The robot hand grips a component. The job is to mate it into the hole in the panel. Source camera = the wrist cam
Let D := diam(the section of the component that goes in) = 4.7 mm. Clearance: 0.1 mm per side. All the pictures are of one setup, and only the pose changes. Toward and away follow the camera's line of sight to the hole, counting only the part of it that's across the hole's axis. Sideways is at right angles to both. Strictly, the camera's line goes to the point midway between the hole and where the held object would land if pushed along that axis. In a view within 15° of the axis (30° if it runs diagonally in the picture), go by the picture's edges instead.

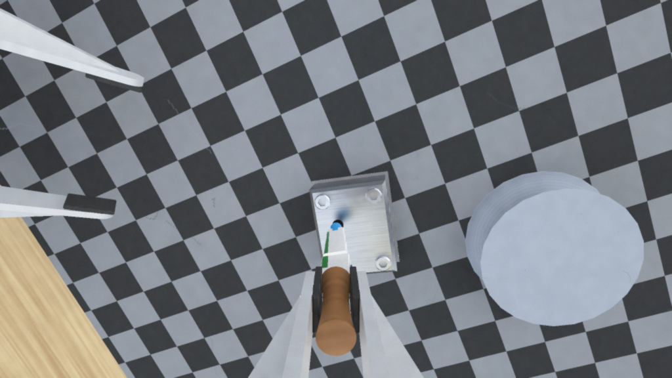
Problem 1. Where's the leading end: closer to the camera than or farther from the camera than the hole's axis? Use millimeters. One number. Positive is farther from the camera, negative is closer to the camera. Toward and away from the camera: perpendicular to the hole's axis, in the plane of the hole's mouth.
-1

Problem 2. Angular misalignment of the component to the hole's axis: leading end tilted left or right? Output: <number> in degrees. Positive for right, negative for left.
-7

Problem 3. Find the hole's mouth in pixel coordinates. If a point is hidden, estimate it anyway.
(338, 225)

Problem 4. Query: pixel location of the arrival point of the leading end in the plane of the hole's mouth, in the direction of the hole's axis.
(338, 222)

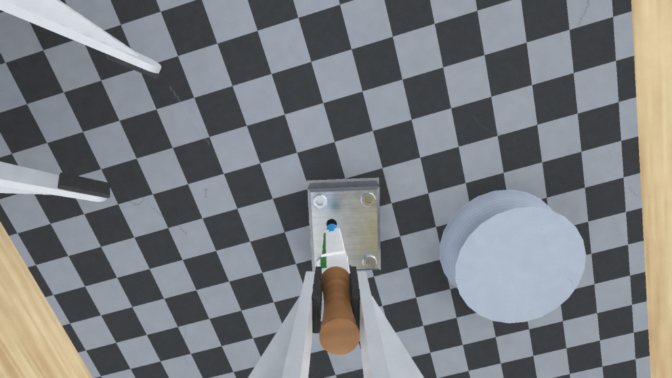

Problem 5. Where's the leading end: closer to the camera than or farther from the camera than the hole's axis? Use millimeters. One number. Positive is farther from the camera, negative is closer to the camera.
-4

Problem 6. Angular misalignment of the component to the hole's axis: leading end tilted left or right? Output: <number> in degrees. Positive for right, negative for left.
-2

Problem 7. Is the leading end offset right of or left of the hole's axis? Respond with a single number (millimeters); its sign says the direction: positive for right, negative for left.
0

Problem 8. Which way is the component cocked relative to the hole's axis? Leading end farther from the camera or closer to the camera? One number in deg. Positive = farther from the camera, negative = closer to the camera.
1

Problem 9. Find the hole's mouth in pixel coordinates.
(331, 224)

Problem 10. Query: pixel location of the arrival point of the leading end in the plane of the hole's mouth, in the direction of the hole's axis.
(332, 216)

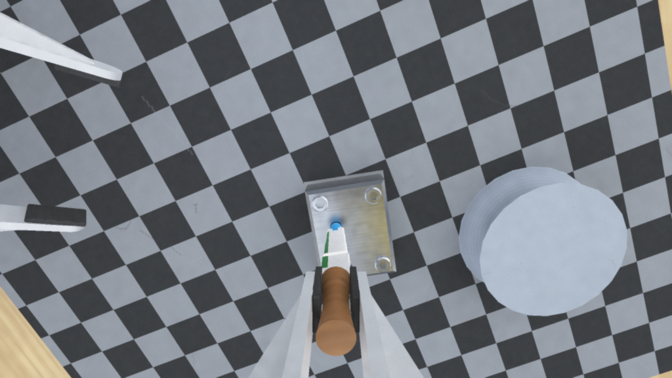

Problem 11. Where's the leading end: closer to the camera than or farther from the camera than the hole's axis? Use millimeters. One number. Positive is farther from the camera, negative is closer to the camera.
0

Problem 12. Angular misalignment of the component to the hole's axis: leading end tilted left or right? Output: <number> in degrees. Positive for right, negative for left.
0

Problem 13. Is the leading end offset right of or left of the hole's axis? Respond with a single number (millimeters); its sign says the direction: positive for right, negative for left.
0

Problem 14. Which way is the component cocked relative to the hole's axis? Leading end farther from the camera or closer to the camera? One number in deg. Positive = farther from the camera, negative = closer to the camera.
0

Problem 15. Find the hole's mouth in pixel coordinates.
(335, 227)

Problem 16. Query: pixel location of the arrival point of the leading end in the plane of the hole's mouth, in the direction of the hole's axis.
(335, 227)

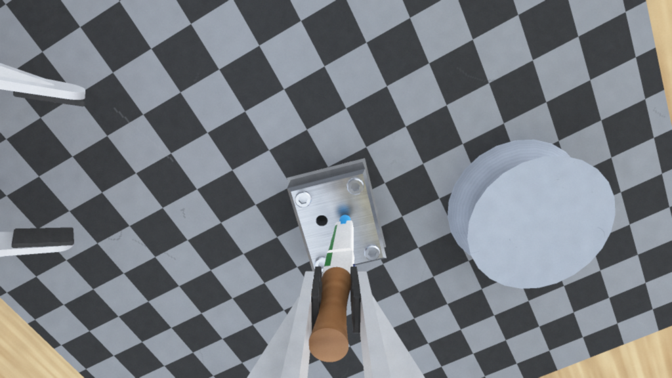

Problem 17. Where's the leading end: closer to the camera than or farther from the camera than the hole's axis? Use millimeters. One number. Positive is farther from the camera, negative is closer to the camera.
-1

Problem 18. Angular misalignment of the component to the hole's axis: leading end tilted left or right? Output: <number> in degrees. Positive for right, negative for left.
5

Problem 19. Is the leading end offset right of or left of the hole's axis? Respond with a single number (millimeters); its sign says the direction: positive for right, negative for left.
10

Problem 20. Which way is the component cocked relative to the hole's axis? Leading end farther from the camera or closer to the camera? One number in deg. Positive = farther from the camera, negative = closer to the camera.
0

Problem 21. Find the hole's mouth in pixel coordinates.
(321, 220)

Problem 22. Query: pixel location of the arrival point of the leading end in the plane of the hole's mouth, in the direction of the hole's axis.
(345, 218)

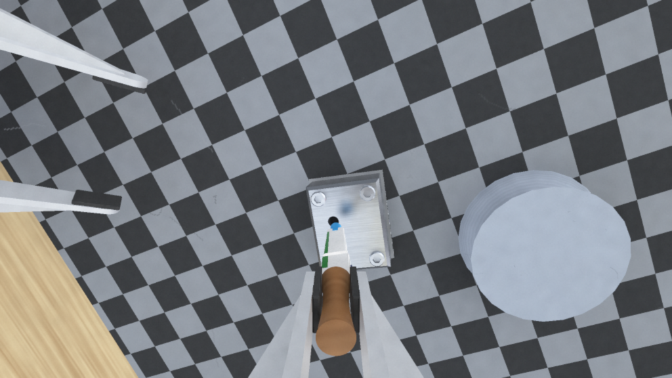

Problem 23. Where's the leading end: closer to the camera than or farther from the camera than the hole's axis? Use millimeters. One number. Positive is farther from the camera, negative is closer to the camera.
-2

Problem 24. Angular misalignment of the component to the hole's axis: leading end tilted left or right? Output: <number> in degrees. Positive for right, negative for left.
-8

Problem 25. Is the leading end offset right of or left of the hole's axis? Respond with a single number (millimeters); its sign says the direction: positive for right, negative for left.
2

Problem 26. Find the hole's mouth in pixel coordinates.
(333, 221)

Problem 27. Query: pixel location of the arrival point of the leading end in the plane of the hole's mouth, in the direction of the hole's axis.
(340, 219)

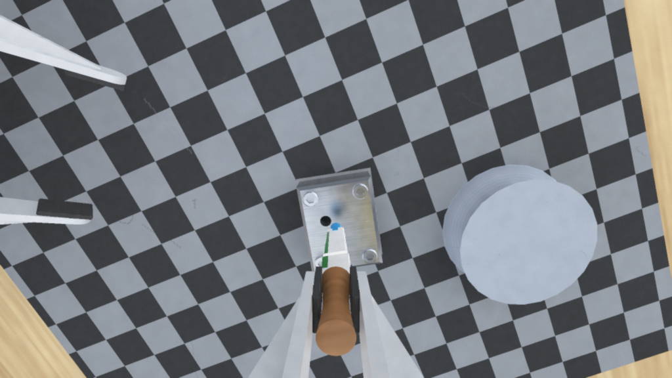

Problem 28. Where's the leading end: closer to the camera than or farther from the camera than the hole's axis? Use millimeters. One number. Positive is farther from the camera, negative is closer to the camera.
-1

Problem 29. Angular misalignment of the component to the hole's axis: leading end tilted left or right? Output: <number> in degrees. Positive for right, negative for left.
0

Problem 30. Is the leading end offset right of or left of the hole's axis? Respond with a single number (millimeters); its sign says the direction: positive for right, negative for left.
5

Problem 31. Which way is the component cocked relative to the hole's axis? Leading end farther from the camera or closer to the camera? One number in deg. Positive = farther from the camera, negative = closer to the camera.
0

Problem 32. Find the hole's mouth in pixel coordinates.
(325, 221)

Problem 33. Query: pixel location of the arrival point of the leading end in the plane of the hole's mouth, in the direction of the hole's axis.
(335, 219)

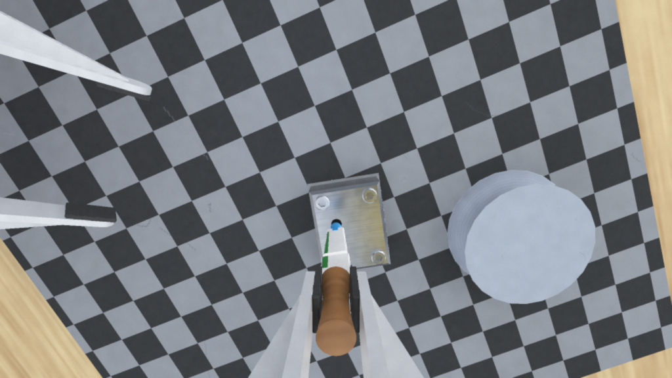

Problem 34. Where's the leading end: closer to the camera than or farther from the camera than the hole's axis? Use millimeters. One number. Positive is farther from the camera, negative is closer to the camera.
-4

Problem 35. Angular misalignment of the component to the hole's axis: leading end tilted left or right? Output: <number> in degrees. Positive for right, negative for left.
0

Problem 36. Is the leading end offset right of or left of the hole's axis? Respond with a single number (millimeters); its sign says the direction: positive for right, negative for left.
0

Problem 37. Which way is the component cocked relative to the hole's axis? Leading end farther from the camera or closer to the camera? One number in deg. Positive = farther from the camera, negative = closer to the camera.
-1

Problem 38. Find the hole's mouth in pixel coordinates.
(336, 224)

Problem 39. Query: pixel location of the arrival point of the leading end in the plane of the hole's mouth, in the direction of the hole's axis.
(335, 215)

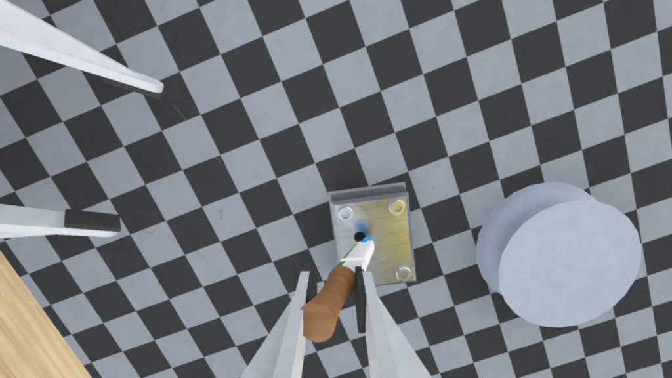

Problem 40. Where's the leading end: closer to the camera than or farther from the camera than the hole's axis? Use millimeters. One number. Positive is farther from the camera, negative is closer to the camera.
1

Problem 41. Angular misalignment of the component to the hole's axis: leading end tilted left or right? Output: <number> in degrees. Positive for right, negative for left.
12

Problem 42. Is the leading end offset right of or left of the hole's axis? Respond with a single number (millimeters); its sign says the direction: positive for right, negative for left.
3

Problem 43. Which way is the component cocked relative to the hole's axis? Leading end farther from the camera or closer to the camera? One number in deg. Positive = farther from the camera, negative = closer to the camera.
10

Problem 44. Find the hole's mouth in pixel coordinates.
(359, 237)

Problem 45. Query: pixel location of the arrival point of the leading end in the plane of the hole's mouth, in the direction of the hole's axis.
(366, 237)
